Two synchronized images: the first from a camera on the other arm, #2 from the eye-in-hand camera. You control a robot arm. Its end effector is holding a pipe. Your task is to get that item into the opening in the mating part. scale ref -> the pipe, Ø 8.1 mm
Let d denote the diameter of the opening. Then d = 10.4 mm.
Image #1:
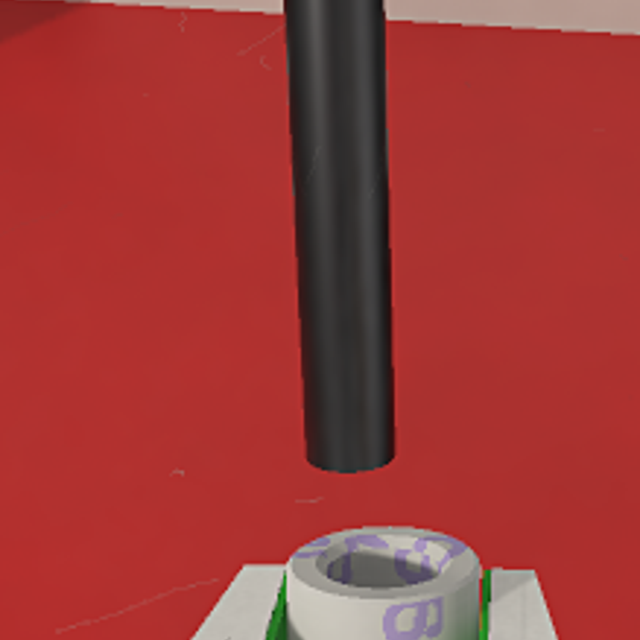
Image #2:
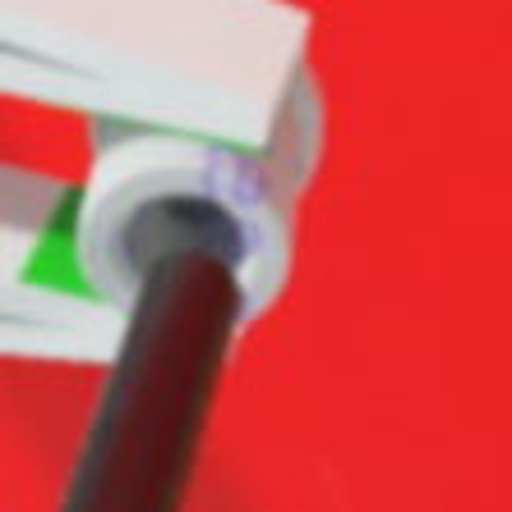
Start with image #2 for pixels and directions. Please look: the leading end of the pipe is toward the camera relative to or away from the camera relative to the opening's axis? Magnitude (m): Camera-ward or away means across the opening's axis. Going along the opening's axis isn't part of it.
toward, 0.003 m
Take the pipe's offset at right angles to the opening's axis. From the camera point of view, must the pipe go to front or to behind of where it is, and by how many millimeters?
To behind, 3 mm
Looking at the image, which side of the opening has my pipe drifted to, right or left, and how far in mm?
Right, 1 mm
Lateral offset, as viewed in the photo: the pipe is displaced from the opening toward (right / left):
Right
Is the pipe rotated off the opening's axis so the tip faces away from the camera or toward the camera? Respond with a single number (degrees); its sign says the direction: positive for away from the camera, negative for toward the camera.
0
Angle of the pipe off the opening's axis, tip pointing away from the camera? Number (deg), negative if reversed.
0
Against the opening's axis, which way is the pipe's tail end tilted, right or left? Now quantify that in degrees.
left, 5°
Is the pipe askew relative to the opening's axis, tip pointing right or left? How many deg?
right, 5°
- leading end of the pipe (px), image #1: [350, 454]
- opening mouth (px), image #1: [383, 560]
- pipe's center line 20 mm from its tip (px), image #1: [343, 238]
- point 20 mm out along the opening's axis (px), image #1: [381, 347]
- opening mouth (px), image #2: [183, 252]
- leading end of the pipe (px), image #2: [192, 293]
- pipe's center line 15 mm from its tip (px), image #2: [155, 406]
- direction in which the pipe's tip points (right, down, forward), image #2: [0.14, -0.55, 0.82]
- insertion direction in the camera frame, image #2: [0.06, -0.57, 0.82]
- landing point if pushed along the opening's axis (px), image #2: [204, 225]
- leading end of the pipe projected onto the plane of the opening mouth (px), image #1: [352, 554]
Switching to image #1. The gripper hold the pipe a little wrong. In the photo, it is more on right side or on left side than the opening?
Left side
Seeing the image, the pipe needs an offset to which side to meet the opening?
The right
